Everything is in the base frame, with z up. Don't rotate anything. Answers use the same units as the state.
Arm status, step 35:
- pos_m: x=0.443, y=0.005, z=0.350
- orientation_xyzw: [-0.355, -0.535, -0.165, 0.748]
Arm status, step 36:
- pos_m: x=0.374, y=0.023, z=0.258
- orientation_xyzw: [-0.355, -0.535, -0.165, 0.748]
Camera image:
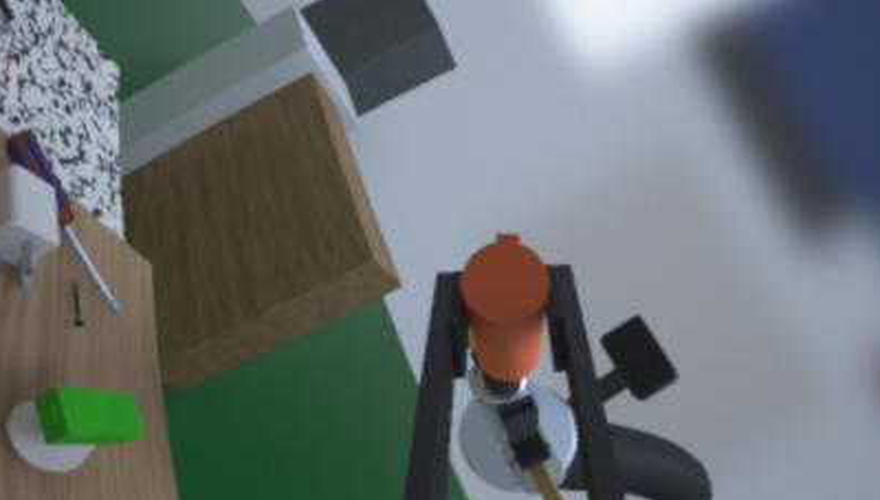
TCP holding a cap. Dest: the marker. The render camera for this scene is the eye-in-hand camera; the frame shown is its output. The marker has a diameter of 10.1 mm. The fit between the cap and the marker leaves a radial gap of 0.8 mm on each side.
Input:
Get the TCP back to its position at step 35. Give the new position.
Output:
x=0.443, y=0.005, z=0.350

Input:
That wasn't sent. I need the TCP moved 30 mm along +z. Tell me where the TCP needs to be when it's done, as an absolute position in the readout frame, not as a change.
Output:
x=0.374, y=0.023, z=0.288
